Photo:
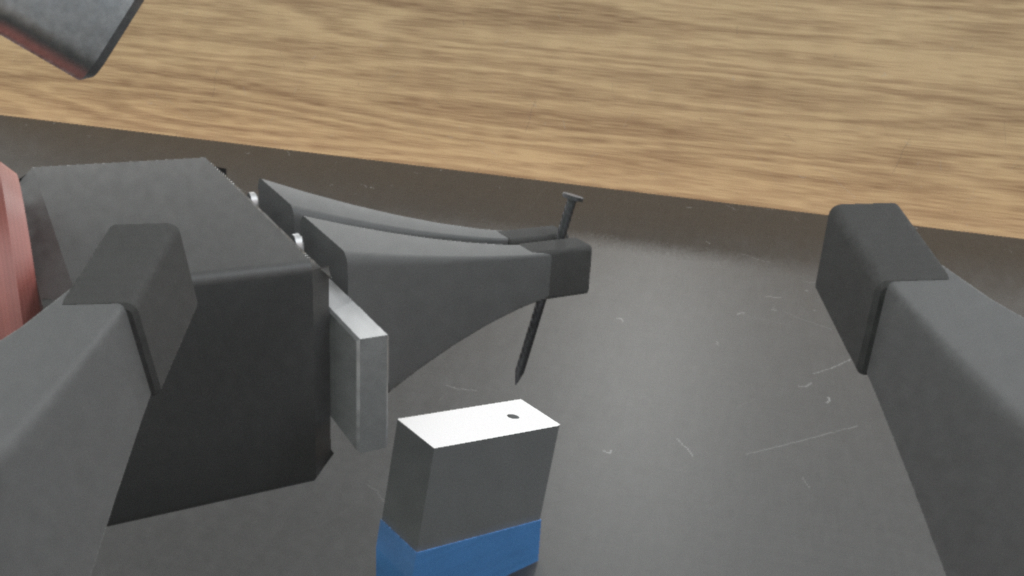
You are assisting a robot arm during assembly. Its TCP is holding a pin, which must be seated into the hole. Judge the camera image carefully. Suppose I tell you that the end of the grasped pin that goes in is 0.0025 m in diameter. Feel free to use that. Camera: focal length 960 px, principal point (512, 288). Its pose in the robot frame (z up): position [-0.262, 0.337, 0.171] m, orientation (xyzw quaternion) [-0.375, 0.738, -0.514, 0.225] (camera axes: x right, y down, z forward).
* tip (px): (515, 384)
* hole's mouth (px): (513, 416)
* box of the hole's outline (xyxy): [506, 413, 520, 419]
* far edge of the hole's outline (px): (513, 413)
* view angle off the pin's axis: 73 degrees
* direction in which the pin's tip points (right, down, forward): [-0.28, 0.94, 0.20]
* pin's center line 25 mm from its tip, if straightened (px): (532, 295)
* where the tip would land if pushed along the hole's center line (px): (509, 416)
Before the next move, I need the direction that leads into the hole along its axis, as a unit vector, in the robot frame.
[0.00, 0.16, -0.99]
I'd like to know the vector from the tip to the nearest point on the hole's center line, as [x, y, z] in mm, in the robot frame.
[-0.6, -0.8, -0.1]
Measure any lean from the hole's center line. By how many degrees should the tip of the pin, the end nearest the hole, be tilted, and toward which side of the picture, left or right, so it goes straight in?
6° to the right
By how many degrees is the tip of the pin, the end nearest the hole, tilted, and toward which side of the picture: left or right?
6° to the left
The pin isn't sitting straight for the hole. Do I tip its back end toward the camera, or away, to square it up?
Toward
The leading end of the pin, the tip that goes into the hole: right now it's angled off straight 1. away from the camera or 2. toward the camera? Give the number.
2
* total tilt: 7 degrees
